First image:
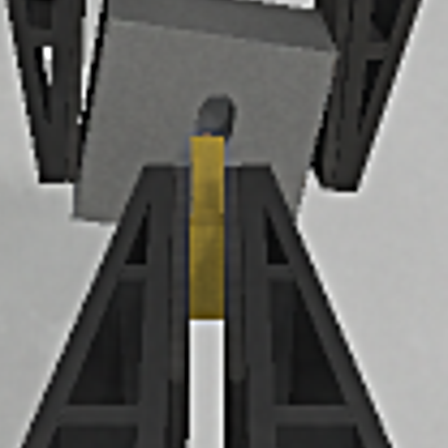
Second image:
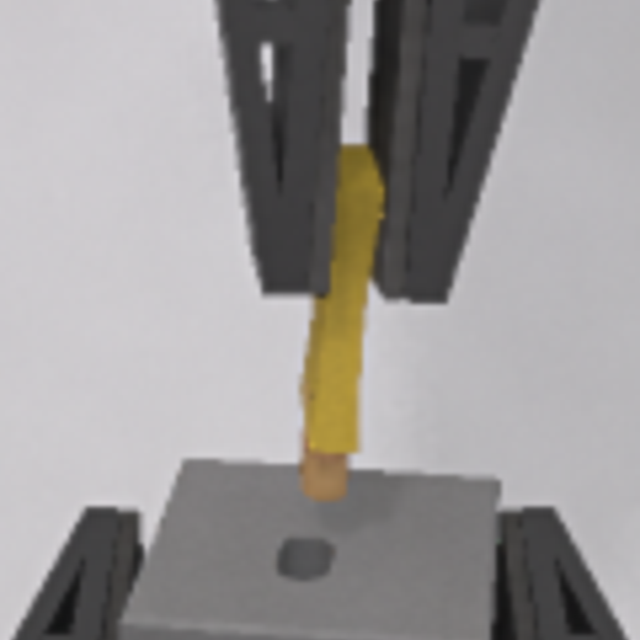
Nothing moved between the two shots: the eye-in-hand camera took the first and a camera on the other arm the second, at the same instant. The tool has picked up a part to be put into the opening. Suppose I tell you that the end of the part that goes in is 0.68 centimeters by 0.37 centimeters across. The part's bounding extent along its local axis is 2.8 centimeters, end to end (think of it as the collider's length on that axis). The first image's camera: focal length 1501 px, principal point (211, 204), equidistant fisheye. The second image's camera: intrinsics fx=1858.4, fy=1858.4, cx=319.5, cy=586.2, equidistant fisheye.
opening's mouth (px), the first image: (215, 123)
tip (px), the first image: (207, 158)
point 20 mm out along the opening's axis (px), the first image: (228, 196)
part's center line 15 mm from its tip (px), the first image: (206, 217)
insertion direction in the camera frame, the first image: [-0.07, -0.47, 0.88]
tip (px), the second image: (322, 483)
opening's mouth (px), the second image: (305, 556)
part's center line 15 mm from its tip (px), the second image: (337, 315)
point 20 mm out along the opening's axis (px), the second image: (308, 335)
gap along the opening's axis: 5.7 mm
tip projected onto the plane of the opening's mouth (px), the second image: (321, 543)
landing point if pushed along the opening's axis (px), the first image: (204, 138)
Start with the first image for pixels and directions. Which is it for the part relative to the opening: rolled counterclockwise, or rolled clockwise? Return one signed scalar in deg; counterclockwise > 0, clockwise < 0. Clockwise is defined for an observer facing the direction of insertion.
11
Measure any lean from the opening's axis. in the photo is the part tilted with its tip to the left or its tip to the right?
right
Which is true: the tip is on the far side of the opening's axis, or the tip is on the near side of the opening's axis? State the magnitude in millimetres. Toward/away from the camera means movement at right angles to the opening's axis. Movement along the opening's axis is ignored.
1.9 mm to the far side
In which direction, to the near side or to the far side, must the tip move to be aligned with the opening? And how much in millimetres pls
1.9 mm to the near side
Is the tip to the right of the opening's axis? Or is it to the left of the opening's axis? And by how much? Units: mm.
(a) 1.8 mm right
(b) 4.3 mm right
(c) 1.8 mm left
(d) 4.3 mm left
c
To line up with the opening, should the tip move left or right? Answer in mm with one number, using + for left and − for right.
-1.8
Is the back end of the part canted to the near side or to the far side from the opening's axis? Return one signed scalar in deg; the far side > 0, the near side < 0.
0
